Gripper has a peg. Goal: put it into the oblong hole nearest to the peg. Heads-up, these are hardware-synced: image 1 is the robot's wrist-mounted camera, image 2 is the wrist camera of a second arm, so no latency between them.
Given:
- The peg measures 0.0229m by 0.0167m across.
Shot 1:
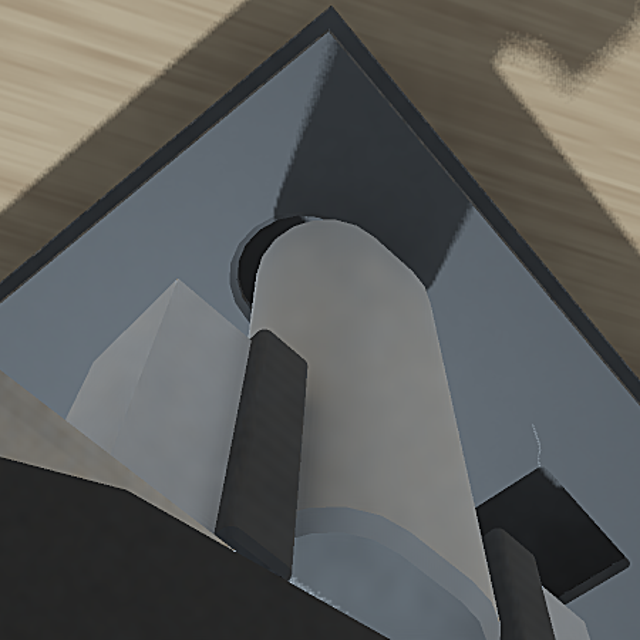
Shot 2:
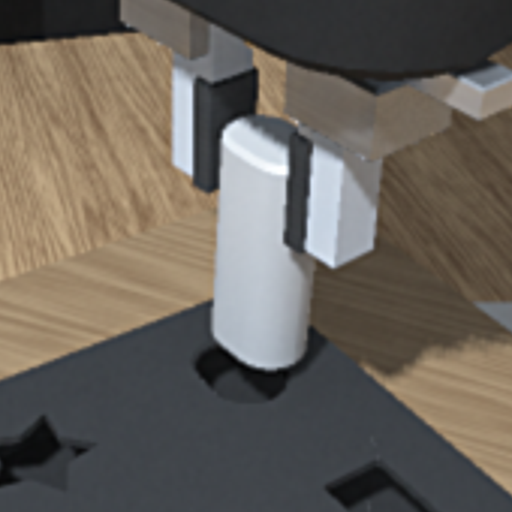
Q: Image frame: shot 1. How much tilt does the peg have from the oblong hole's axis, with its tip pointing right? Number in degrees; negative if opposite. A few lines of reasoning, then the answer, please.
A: Tip at [344, 294]
30 mm back along its center line: [351, 445]
If it were straight, that would be at [342, 436]
The difference has a component of 9.6 px right
At about 10.67 px/mm, that's 9.6 / 10.67 = 0.9 mm
Its back end leans asin(0.9 / 30) = 2° that way, so its tip points left
So: -2

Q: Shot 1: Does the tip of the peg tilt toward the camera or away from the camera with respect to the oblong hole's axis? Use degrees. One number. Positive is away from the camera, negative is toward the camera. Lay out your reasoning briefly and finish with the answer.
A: If it were straight, the peg would be seen about 26° from end-on
It's seen about 28° from end-on
Its back end leans 28 - 26 = 2° away from the camera, so its tip points toward the camera
So: -2

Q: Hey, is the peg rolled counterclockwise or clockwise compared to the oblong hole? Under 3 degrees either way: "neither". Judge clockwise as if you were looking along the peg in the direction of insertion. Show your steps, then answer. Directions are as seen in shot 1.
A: Across its tip, its midline runs from [304, 330] to [385, 256]
Matched to the oblong hole, that would run from [299, 326] to [389, 260]
So it's rolled about 6° counterclockwise
So: counterclockwise

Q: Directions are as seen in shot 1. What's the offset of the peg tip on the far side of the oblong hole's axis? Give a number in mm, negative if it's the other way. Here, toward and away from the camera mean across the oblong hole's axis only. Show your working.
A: Shot 1: tip at [344, 294], oblong hole at [317, 296]
Shot 2: tip at [258, 340], oblong hole at [240, 369]
Let g be the gap along the axis, d the offset away from shot 1's camera, and s the offset to the right in shot 1
s ≈ 3.3 mm
In shot 1 it looks -0.5 mm out along the axis: 0.44 g + 0.9 d - 0.03 s = -0.5
In shot 2 it looks 6.4 mm out along the axis: 0.78 g - 0.63 d - 0.07 s = 6.4
Solving: g = 5.8 mm, d = -3.3 mm
So: -3.3
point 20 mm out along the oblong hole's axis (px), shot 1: [311, 377]
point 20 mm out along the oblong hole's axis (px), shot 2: [243, 296]
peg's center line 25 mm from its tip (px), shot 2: [265, 249]
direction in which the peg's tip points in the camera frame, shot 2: [-0.08, 0.80, 0.60]
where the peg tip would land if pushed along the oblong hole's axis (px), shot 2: [257, 361]
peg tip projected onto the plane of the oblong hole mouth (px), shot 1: [344, 273]
